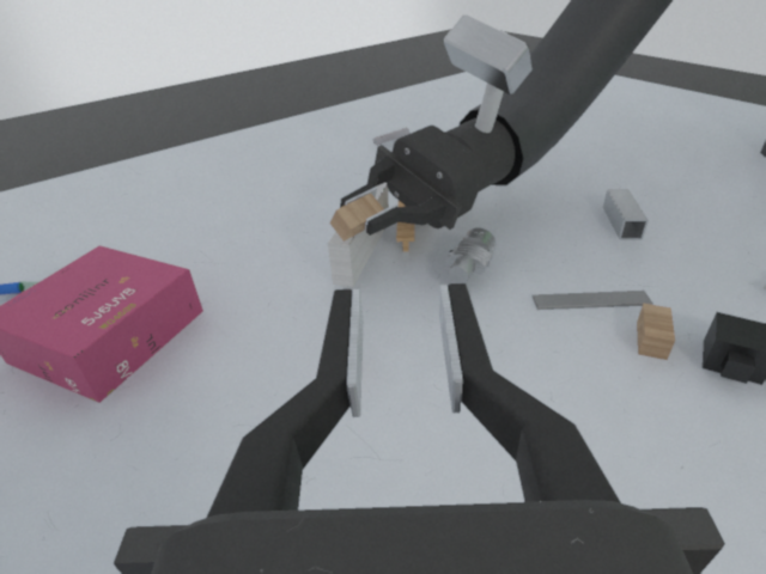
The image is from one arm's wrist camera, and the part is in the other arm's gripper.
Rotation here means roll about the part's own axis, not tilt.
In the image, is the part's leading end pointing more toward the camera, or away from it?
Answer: Toward

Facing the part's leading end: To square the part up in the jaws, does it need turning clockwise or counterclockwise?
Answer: Counterclockwise
